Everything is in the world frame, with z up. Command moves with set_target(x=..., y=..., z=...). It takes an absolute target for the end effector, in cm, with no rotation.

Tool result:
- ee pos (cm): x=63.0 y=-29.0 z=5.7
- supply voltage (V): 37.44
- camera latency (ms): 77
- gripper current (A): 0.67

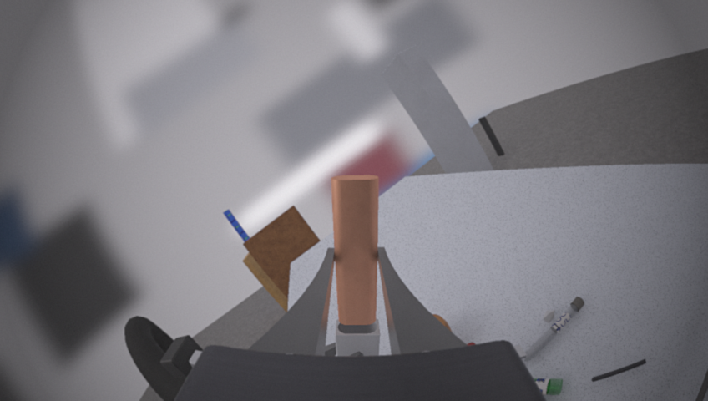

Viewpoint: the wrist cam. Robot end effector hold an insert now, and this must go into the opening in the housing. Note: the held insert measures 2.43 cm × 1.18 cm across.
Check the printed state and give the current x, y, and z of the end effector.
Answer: x=63.0 y=-29.0 z=5.7

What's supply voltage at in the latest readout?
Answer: 37.44 V

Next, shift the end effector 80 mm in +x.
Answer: set_target(x=71.0, y=-29.0, z=5.7)
